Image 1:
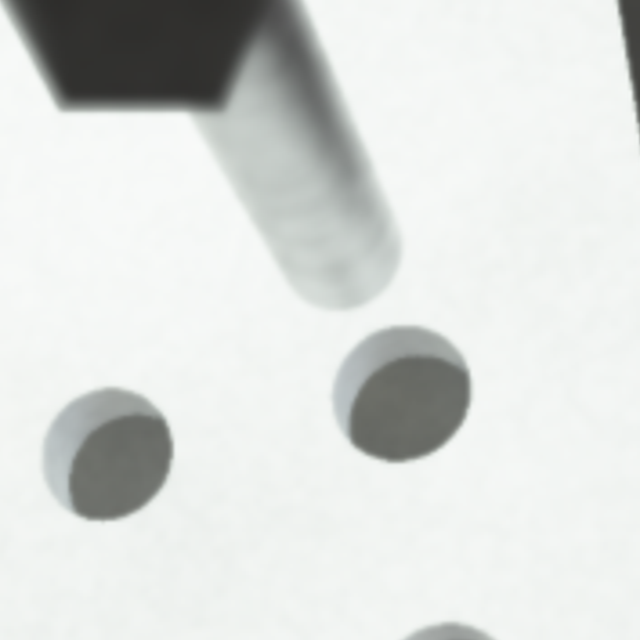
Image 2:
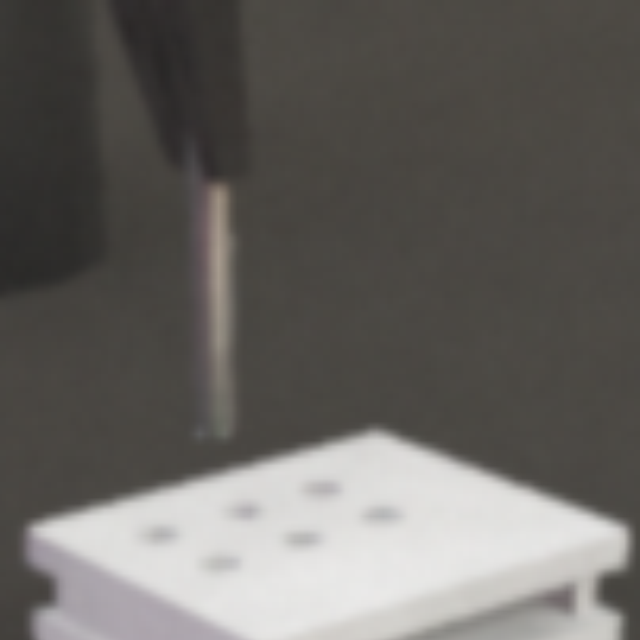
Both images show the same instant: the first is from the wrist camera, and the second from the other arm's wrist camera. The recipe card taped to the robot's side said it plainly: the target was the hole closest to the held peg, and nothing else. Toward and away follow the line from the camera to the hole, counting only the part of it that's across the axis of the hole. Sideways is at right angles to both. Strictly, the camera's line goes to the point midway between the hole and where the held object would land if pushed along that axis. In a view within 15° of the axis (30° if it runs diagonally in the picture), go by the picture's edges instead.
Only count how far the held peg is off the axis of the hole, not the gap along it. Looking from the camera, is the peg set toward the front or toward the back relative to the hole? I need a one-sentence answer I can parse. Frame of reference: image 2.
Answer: It is set toward the front.
